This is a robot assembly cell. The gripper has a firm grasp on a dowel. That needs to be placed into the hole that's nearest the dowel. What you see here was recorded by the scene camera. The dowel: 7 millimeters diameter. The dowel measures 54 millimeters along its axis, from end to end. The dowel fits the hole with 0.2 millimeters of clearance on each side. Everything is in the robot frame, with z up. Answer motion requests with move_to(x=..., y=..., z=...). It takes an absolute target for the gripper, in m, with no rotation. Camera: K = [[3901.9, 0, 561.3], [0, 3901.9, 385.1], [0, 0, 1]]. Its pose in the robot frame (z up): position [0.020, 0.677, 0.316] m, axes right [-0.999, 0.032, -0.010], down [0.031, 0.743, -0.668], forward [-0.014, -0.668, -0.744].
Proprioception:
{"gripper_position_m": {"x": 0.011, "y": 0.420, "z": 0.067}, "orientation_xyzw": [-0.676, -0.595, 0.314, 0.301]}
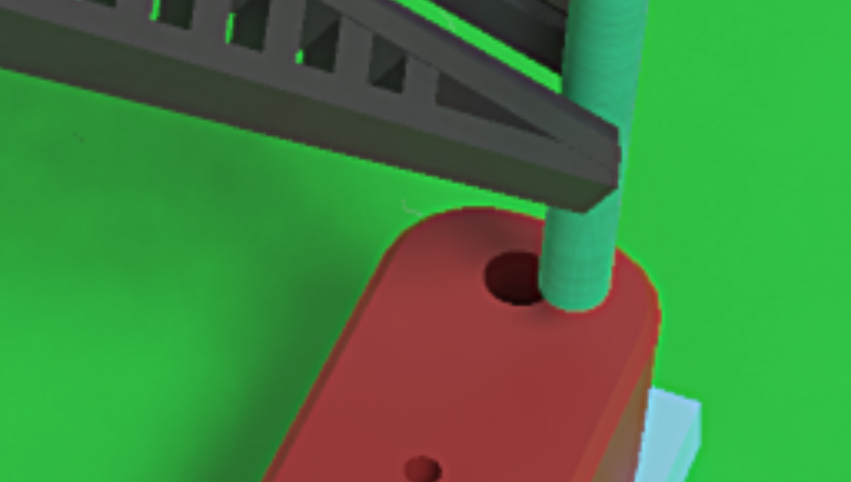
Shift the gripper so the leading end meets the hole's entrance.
move_to(x=0.016, y=0.412, z=0.060)

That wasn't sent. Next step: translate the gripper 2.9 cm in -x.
move_to(x=-0.018, y=0.420, z=0.067)
